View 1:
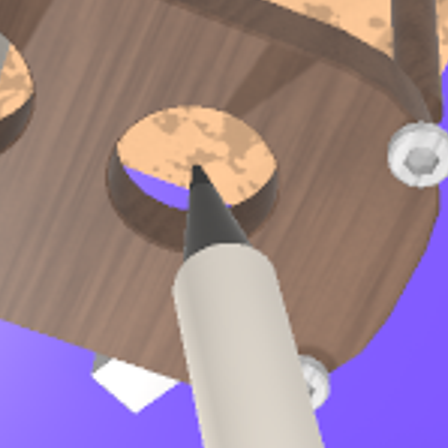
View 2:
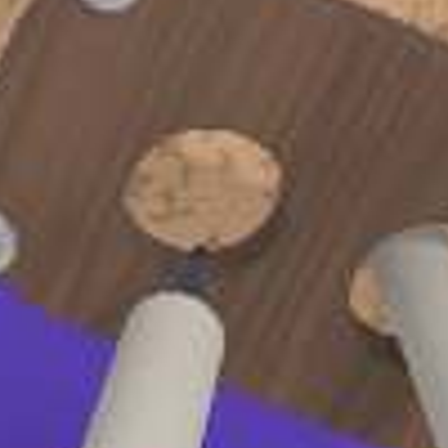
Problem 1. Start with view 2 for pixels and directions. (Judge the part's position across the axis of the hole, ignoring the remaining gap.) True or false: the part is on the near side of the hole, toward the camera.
False
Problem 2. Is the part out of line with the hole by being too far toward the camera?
No
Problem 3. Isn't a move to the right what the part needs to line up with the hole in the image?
Yes
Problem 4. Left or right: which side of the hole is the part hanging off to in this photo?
left
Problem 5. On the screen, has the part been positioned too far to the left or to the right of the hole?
It has been positioned too far to the left.
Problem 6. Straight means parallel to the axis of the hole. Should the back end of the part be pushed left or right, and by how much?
Right, 11°
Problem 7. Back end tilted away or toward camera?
toward
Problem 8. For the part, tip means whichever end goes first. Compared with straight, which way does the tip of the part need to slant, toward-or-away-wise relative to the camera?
Toward the camera
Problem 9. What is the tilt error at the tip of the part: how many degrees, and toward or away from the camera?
2° away from the camera
